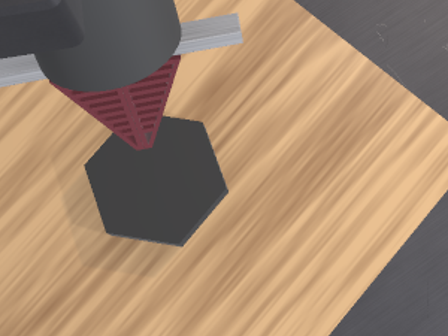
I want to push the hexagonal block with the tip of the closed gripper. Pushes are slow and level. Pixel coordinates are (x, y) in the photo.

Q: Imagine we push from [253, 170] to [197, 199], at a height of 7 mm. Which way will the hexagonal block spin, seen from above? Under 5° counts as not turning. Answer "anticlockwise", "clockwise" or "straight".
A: clockwise
